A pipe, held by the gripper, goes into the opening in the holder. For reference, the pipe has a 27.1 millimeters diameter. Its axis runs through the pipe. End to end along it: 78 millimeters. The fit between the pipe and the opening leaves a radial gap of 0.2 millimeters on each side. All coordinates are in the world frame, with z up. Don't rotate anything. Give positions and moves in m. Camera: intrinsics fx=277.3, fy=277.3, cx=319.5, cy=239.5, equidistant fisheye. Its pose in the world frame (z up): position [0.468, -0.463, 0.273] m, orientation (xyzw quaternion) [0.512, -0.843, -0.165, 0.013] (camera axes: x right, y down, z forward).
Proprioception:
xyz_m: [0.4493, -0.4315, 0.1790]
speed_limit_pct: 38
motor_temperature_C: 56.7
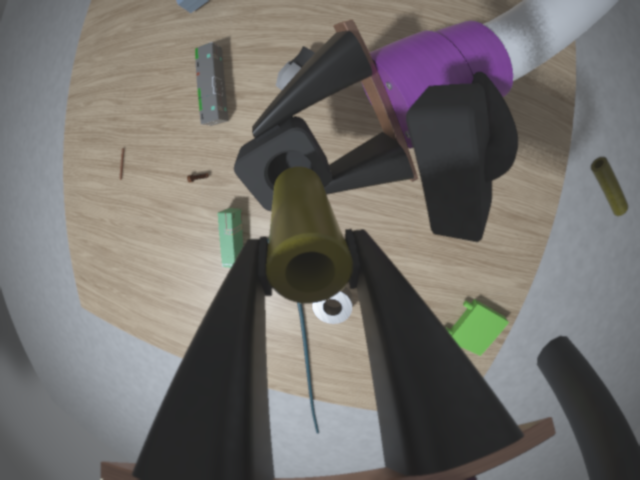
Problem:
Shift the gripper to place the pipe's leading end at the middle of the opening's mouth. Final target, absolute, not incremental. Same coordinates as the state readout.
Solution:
[0.4599, -0.4293, 0.1688]
